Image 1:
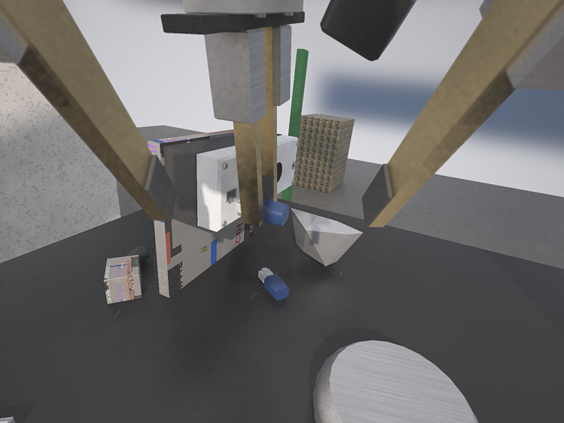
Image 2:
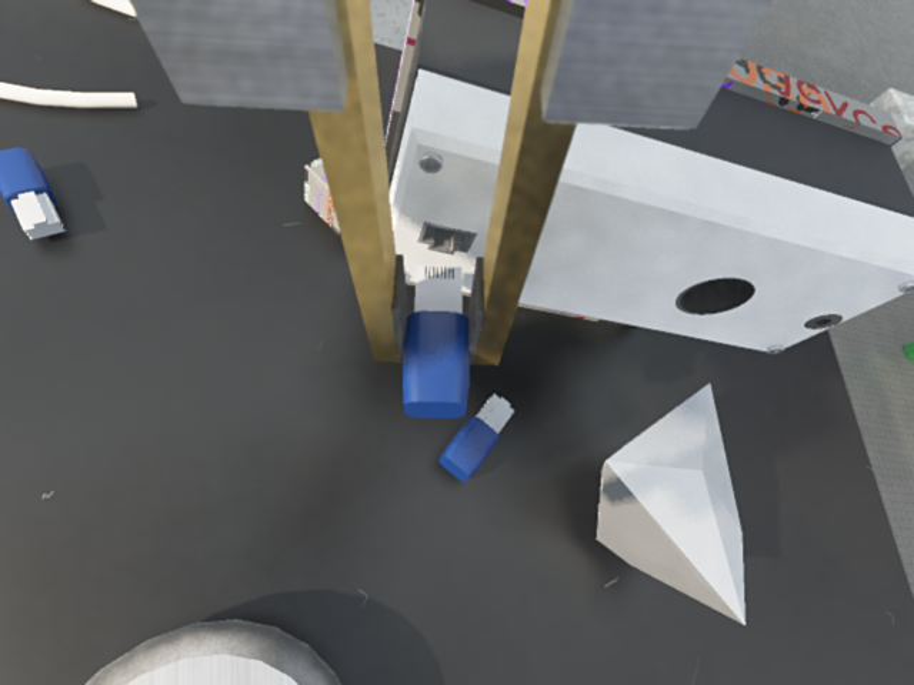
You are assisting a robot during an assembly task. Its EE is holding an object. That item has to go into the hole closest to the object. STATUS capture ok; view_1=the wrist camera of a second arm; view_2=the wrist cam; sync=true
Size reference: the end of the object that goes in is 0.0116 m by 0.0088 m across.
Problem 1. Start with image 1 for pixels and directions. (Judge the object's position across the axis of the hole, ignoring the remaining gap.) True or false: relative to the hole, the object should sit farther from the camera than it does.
False
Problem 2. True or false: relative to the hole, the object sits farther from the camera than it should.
True
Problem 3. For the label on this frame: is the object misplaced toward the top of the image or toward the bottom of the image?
Bottom
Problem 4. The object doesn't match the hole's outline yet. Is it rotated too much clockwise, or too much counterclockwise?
It's rotated too much counterclockwise.
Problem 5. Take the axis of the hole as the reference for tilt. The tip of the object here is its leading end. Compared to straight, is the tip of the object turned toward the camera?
Yes
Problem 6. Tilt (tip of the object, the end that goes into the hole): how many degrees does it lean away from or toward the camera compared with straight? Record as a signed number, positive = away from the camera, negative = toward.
-2°
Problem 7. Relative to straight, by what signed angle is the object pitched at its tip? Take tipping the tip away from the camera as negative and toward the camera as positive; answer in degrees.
+2°
